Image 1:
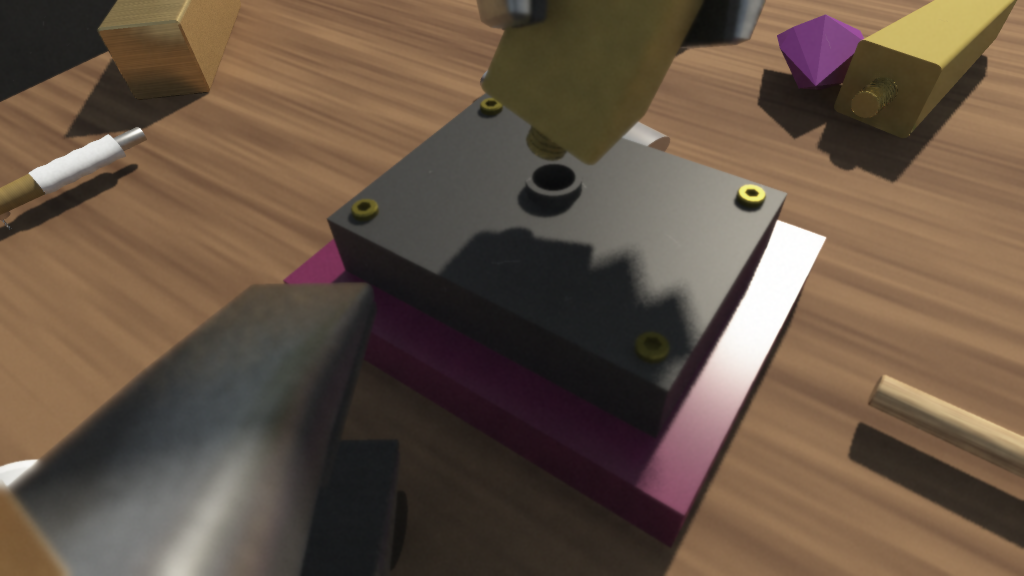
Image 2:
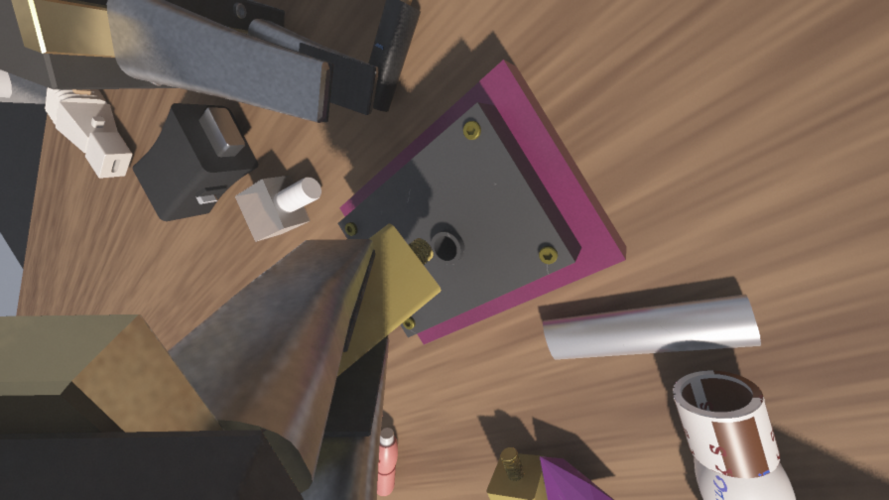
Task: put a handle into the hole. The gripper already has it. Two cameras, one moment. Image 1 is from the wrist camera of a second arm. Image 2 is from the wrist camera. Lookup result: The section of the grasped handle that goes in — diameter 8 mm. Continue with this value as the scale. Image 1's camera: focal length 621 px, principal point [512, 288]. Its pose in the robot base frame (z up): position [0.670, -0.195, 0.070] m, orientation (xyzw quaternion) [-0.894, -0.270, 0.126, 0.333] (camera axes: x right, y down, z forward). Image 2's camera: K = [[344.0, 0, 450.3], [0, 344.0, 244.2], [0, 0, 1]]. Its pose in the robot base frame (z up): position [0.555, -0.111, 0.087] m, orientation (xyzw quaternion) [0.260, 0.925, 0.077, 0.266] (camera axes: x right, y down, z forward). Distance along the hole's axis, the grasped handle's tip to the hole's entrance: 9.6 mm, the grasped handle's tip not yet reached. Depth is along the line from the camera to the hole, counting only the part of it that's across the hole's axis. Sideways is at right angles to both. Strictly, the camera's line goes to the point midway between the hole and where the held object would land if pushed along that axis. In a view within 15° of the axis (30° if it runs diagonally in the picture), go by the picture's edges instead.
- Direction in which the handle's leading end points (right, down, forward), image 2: [0.61, -0.51, 0.61]
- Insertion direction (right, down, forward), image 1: [0.05, 0.66, 0.75]

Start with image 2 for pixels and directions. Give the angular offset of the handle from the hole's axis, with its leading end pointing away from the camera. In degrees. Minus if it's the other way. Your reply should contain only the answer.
-20

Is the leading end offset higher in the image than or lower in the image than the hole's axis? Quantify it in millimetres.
Higher, 3.5 mm

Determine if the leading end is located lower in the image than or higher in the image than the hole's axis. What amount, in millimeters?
Higher, 3.5 mm
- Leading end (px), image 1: [545, 146]
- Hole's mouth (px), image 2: [445, 248]
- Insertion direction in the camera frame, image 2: [0.45, -0.28, 0.85]
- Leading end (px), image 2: [424, 248]

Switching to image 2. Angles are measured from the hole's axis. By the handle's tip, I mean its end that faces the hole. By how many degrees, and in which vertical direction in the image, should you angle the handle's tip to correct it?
7° down

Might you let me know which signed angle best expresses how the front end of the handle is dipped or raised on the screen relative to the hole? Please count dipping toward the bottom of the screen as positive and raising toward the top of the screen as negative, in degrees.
-7°
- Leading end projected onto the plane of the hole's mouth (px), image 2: [438, 240]
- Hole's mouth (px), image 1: [553, 177]
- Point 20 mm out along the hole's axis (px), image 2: [412, 269]
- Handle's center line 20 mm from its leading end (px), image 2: [376, 286]
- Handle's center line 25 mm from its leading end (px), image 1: [601, 27]
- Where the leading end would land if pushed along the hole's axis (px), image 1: [545, 187]
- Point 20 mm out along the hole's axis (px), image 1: [554, 86]

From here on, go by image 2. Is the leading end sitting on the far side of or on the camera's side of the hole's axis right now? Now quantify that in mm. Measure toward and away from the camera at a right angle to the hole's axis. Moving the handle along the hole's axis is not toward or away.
Far side, 0.5 mm
